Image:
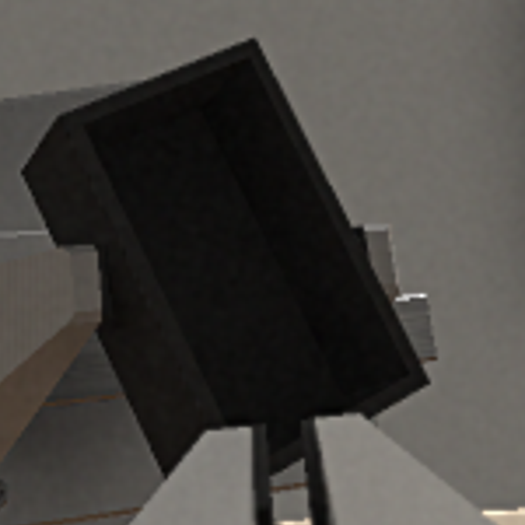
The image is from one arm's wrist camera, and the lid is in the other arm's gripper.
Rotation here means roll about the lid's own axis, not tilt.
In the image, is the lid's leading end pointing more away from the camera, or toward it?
Toward
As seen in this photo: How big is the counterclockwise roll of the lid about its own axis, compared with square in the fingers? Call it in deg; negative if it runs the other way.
20.3
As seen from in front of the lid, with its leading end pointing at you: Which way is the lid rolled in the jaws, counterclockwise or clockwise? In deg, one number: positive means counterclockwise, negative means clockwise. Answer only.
20.3
